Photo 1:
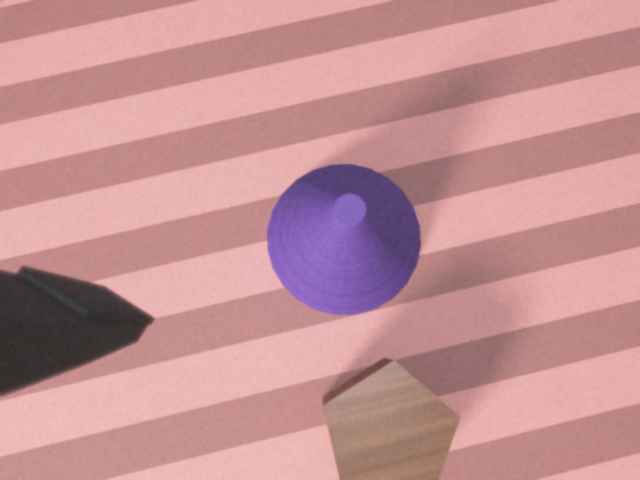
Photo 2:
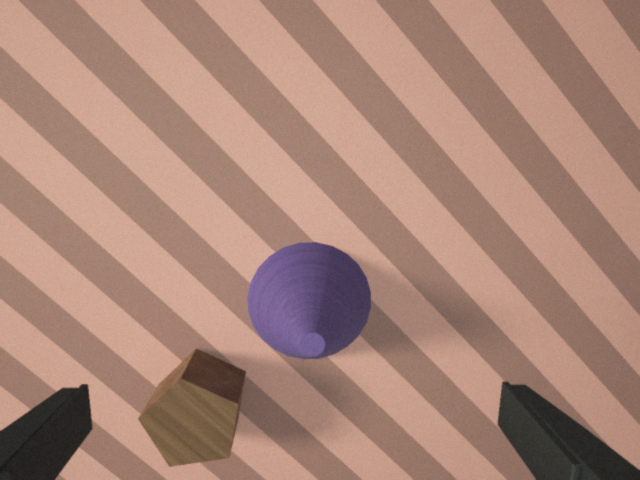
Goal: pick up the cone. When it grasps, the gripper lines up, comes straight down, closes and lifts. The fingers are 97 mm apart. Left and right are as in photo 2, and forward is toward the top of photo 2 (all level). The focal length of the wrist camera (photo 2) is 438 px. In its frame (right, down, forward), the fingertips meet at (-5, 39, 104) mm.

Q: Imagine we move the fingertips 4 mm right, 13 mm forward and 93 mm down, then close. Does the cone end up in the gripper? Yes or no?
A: No
